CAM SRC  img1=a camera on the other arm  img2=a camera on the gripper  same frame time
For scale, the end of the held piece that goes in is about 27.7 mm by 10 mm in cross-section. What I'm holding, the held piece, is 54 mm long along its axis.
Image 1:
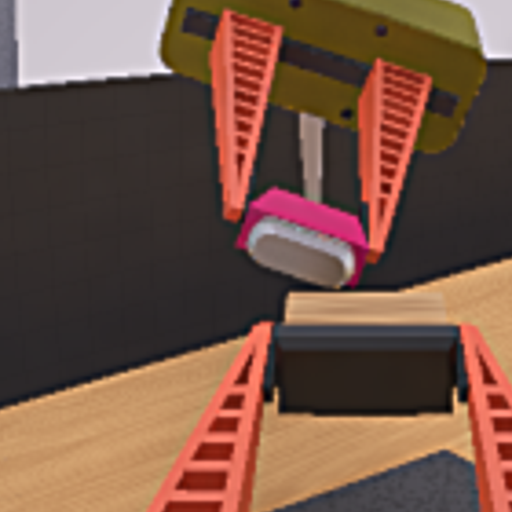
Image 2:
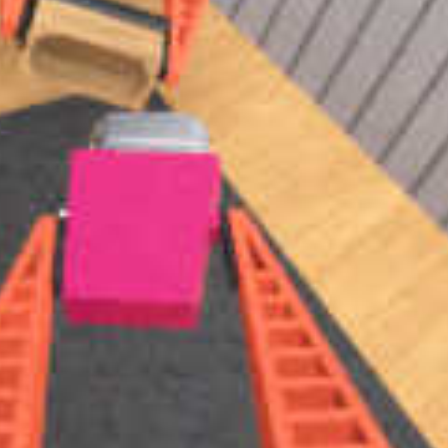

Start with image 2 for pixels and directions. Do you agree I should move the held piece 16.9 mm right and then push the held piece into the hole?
Not yet. That move goes the wrong way. Tilt the held piece's tail end 3° right and 12° toward the camera, pivoting on its tip. Twist it 20° clockwise, as seen from its tail end. Shift the held piece 16.9 mm left. Then guide it straight in.

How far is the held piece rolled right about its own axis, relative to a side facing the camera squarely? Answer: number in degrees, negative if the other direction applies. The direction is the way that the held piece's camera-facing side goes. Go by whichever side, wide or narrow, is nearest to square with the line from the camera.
-7

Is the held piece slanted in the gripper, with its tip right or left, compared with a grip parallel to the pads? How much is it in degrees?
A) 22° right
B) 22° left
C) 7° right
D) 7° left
C
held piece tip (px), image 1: [299, 260]
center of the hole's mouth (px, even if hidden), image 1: [365, 324]
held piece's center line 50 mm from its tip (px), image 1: [309, 219]
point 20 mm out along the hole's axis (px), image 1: [365, 283]
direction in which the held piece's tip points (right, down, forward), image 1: [0.00, 0.31, -0.95]
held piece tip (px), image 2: [152, 125]
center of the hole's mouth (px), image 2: [88, 68]
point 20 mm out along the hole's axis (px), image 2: [82, 109]
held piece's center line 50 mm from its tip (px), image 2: [131, 298]
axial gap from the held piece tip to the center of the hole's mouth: 24.3 mm
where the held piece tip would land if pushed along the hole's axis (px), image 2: [154, 73]
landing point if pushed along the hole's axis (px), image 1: [292, 307]
